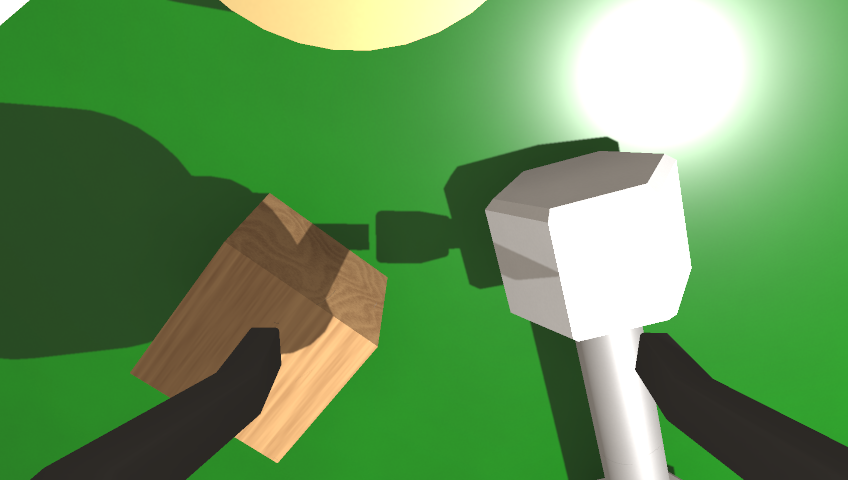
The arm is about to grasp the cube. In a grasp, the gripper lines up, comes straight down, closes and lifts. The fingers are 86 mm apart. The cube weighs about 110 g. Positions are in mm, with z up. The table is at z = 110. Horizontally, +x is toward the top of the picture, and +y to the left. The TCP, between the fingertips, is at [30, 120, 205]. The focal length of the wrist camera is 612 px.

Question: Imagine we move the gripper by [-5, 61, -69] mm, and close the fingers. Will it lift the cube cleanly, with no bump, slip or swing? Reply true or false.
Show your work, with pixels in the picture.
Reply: Open fingertips: [151, 262] and [397, 266]
Their height above the table: 25 mm
Way in: clear.
The fingers overlap it by 31 mm from their tips.
They meet a corner or a slope.
That's too steep for friction to hold.
Answer: false

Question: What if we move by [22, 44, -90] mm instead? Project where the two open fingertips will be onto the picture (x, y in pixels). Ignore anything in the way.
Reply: [211, 172] and [444, 175]

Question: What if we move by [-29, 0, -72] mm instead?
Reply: [329, 320] and [563, 323]

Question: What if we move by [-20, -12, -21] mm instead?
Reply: [343, 373] and [646, 377]

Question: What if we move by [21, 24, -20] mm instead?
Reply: [197, 238] and [528, 243]

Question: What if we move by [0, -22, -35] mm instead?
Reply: [379, 289] and [671, 293]

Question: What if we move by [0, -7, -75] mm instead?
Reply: [345, 243] and [586, 246]

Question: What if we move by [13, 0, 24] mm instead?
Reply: [248, 351] and [685, 357]

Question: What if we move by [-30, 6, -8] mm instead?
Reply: [273, 432] and [592, 436]
